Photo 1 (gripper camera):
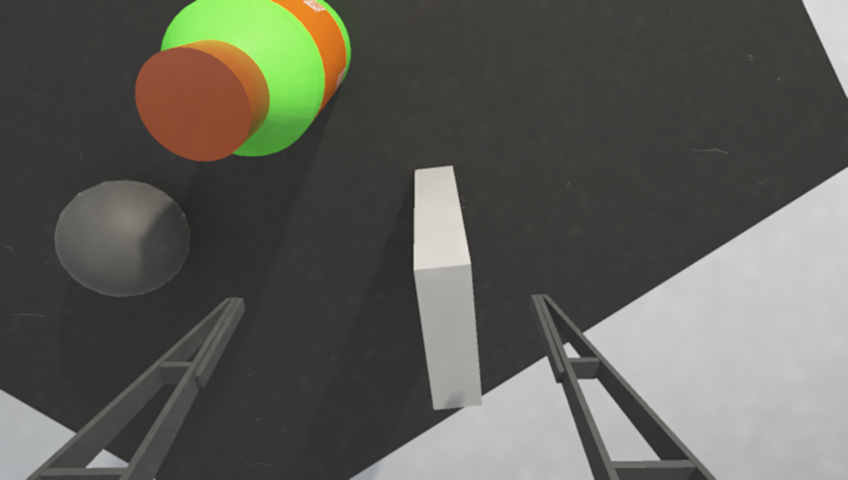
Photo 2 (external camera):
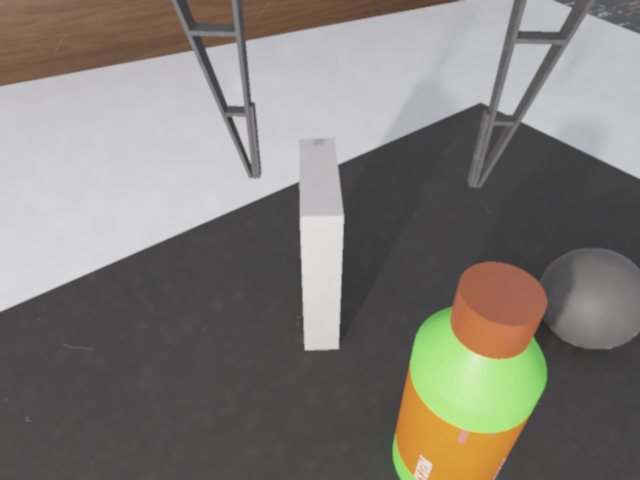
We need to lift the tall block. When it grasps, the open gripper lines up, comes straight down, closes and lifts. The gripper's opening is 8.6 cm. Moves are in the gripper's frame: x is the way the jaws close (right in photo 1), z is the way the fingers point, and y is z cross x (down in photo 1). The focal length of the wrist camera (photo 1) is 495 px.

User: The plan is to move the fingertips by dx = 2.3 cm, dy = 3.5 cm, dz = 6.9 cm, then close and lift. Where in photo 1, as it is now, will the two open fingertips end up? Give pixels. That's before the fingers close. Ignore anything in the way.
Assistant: (356, 279) and (543, 277)

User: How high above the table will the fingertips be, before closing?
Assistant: 5.3 cm

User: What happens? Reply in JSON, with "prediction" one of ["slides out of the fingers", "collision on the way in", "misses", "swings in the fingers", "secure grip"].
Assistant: {"prediction": "secure grip"}

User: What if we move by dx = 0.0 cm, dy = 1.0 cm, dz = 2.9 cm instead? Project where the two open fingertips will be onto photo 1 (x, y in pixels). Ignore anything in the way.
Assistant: (274, 280) and (511, 278)

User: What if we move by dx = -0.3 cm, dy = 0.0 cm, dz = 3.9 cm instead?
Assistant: (270, 243) and (502, 240)

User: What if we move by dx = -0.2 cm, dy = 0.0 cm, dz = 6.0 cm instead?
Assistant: (284, 219) and (495, 217)

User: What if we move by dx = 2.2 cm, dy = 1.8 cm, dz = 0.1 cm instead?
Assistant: (325, 347) and (592, 344)
